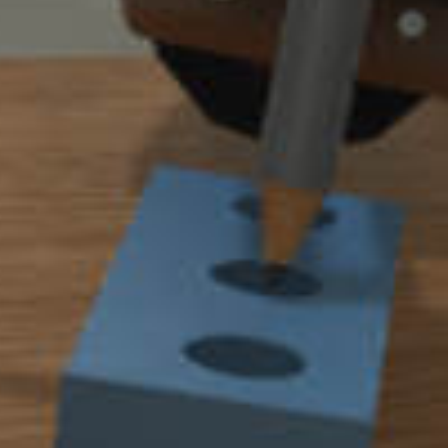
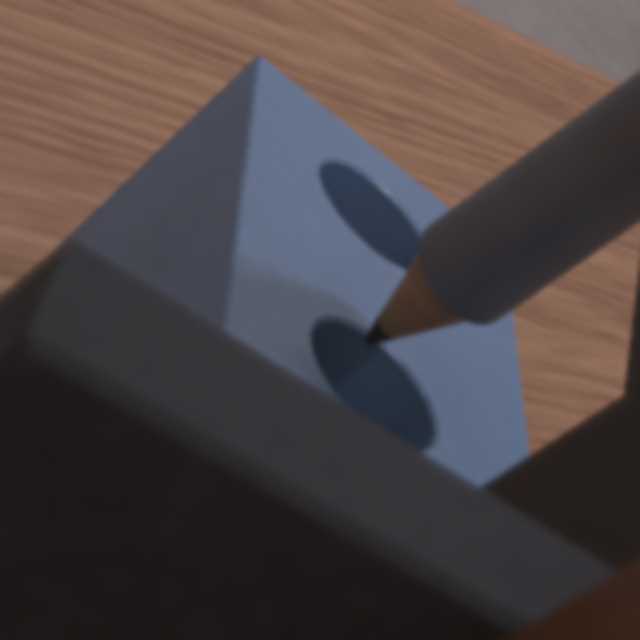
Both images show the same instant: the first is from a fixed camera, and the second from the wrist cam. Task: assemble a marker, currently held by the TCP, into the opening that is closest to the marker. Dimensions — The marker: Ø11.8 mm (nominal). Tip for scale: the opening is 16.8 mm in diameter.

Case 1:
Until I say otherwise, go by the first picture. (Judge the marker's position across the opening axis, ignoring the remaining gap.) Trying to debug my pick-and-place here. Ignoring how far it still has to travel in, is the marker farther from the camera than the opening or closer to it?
Closer
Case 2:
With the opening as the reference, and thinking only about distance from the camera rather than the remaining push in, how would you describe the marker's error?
Closer to the camera than the target
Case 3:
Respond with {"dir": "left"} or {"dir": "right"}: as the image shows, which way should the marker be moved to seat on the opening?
{"dir": "left"}
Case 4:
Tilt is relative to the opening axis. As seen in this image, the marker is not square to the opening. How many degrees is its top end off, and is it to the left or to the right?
3.0 degrees, to the right
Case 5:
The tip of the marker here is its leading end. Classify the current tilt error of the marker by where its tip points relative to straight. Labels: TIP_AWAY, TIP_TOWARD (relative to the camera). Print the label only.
TIP_TOWARD
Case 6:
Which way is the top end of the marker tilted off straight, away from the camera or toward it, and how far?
Away from the camera, 19.9 degrees
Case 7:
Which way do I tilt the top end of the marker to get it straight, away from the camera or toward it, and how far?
Toward the camera, 19.9 degrees
